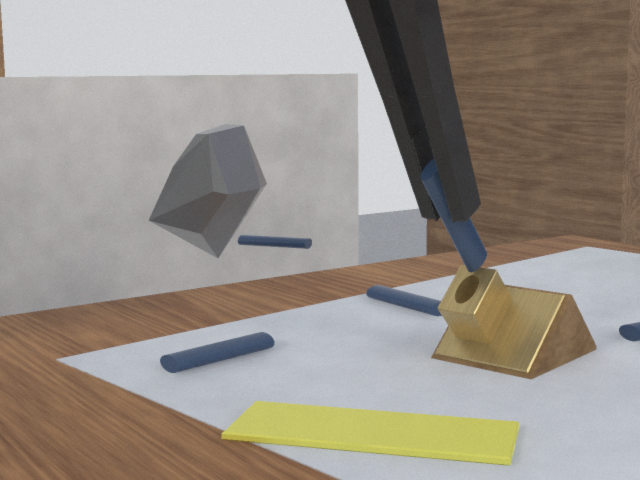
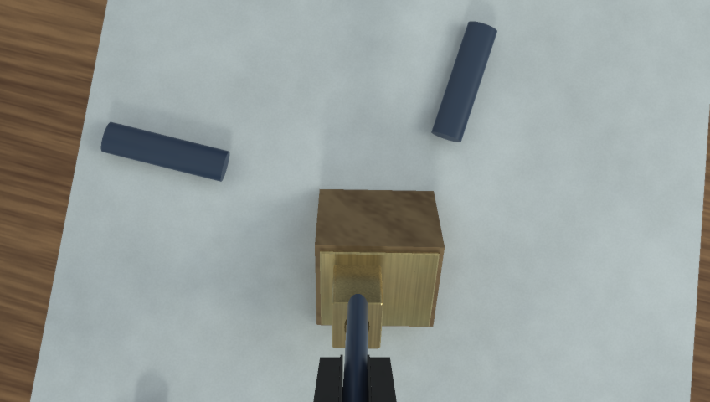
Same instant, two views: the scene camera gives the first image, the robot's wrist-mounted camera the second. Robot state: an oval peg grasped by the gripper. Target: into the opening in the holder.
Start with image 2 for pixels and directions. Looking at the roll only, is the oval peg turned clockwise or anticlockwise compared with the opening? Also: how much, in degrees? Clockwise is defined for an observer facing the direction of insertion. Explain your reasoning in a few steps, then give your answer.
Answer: Across its tip, its midline runs from (347, 308) to (368, 308)
Matched to the opening, that would run from (347, 308) to (368, 309)
So it's rolled about 1° anticlockwise
Answer: 1° anticlockwise

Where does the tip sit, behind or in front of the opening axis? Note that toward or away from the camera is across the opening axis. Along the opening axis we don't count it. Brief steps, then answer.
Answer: Image 2: tip at (357, 308), opening at (356, 327)
Image 1: tip at (477, 260), opening at (466, 289)
Let g be the gap along the axis, d the offset away from image 2's camera, and s the offset to the right in image 2
s ≈ 0.4 mm
In image 2 it looks -6.5 mm out along the axis: 0.74 g + 0.67 d = -6.5
In image 1 it looks 8.5 mm out along the axis: 0.71 g - 0.48 d - 0.52 s = 8.5
Solving: g = 3.3 mm, d = -13.3 mm
Answer: In front

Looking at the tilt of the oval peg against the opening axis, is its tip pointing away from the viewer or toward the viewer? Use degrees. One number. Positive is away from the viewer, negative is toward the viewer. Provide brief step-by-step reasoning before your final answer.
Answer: Tip at (357, 308)
30 mm back along its center line: (355, 372)
If it were straight, that would be at (358, 377)
The difference has a component of 4.6 px toward the viewer
At about 2.0 px/mm, that's 4.6 / 2.0 = 2.3 mm
Its rear end leans asin(2.3 / 30) = 4° that way, so its tip points away from the viewer
Answer: 4

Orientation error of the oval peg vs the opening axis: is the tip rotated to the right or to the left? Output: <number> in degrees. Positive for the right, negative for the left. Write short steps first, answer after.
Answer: Tip at (357, 308)
30 mm back along its center line: (355, 372)
If it were straight, that would be at (358, 377)
The difference has a component of 2.4 px to the left
At about 3.14 px/mm, that's 2.4 / 3.14 = 0.8 mm
Its rear end leans asin(0.8 / 30) = 2° that way, so its tip points to the right
Answer: 2
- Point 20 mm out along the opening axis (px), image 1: (449, 259)
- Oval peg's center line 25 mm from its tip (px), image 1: (456, 220)
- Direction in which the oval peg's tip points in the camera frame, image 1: [0.43, 0.70, 0.57]
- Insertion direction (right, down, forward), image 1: [0.45, 0.64, 0.62]
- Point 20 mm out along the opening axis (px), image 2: (357, 370)
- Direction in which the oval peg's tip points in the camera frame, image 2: [0.03, -0.52, 0.85]
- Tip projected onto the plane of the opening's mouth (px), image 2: (357, 302)
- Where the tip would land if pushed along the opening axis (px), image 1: (479, 265)

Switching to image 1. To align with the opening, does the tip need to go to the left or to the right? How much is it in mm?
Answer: 9.9 mm left

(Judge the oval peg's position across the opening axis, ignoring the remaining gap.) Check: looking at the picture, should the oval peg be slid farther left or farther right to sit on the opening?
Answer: Farther left
